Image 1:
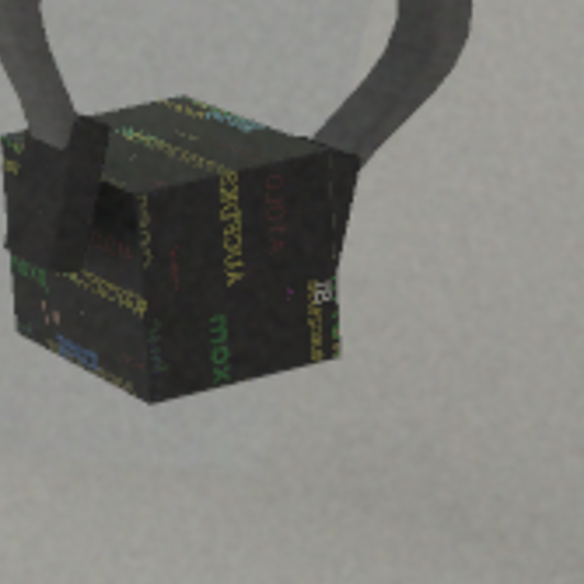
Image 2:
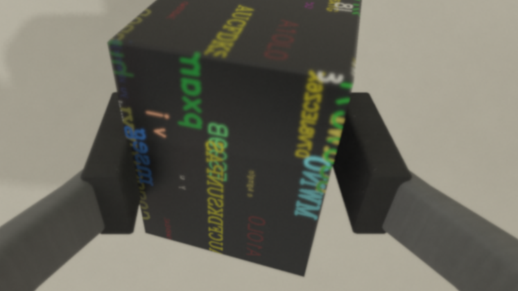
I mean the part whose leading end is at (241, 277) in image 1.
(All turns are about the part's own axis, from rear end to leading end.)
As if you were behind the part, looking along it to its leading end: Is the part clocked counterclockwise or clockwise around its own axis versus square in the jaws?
clockwise
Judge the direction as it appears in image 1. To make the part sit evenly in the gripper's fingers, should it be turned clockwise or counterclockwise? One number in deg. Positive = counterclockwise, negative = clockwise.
-18
